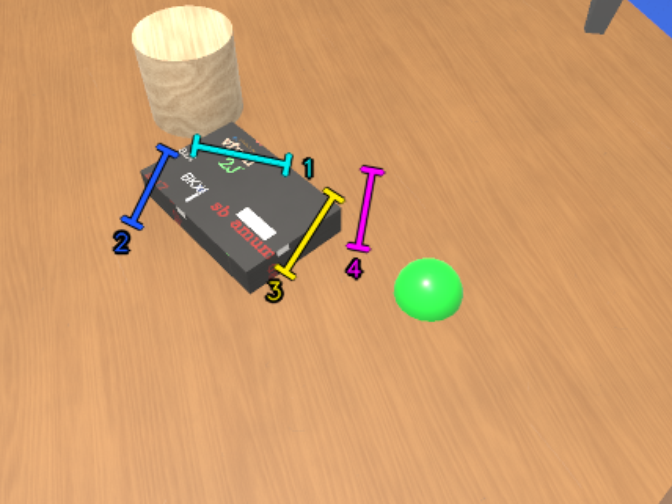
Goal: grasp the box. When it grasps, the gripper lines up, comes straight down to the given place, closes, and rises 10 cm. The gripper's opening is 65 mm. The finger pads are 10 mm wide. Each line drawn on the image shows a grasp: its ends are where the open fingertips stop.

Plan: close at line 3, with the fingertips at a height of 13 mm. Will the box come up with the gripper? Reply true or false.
false
